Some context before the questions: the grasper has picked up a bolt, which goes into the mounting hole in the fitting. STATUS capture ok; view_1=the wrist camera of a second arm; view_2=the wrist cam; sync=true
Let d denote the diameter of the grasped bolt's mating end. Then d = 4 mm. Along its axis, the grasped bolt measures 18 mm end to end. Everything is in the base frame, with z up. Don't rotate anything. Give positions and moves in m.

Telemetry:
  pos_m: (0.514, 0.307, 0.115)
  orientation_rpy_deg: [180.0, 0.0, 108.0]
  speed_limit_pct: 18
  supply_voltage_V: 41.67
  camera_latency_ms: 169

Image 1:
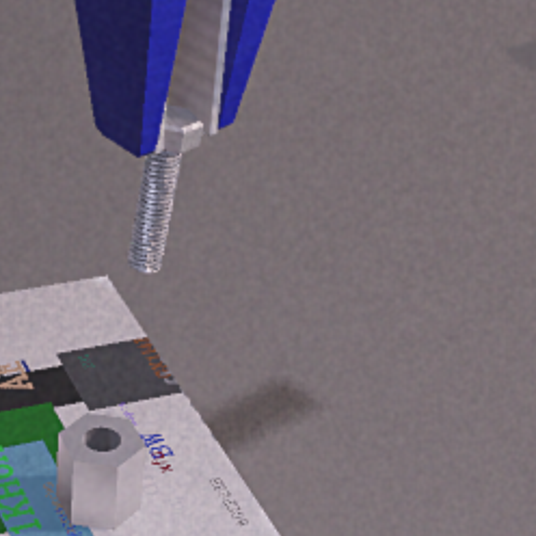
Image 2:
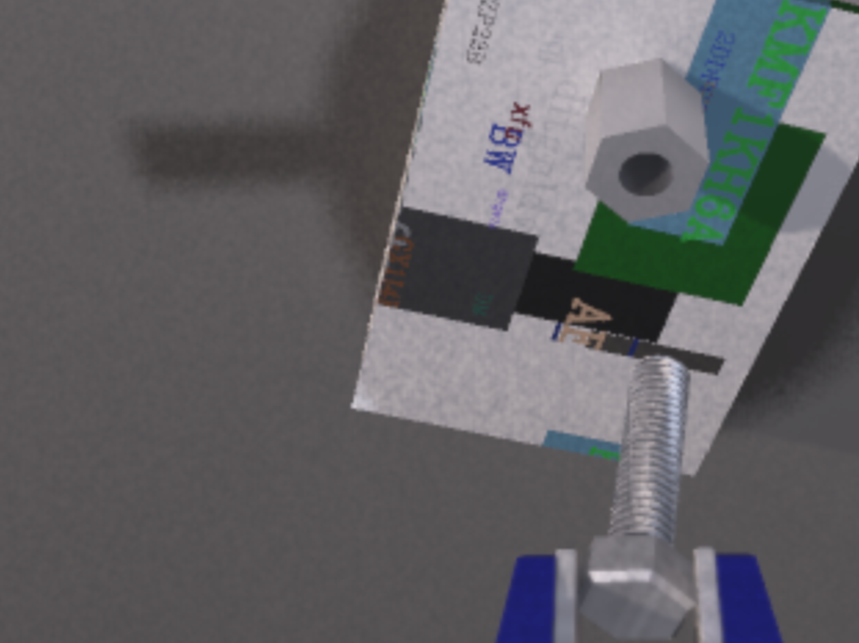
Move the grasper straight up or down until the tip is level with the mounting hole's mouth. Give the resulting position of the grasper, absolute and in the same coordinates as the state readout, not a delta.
(0.514, 0.307, 0.085)
